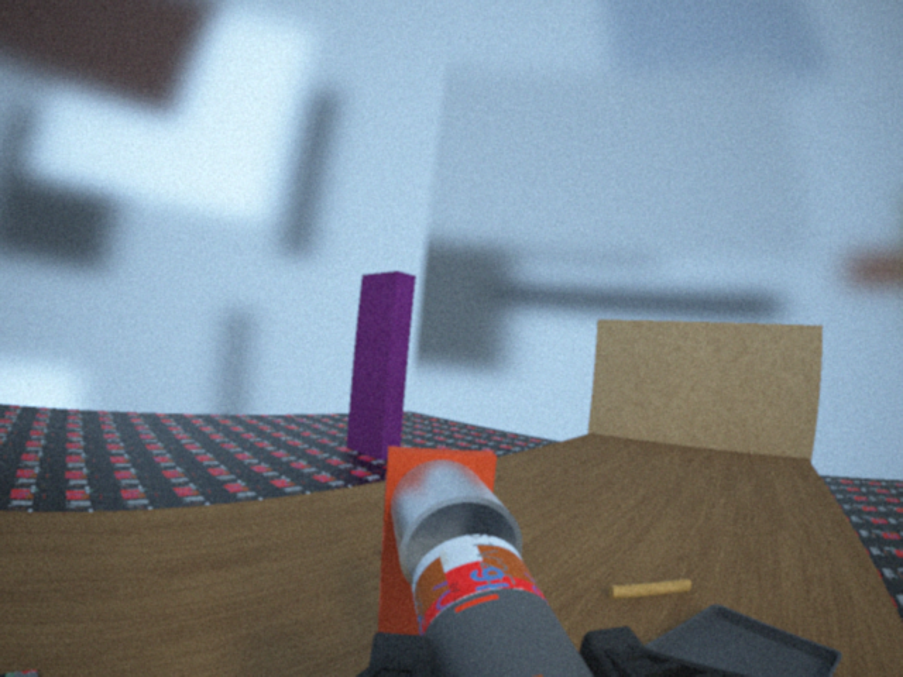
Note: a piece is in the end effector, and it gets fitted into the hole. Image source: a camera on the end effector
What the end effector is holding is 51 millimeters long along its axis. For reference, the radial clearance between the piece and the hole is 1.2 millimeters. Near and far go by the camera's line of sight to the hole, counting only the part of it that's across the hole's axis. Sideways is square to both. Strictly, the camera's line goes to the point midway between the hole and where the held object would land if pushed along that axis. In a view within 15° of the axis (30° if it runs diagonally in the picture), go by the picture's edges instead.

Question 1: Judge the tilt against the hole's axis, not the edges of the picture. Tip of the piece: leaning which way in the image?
Right

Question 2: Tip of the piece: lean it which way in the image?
Left

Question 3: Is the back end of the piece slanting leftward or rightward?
It slants leftward.

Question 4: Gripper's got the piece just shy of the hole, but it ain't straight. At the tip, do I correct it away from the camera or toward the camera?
Away

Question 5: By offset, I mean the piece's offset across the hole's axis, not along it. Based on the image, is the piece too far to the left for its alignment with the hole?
Yes

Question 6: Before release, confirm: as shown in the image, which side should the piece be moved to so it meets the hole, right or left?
Right

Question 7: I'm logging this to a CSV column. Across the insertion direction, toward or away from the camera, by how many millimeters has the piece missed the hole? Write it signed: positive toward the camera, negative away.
-1
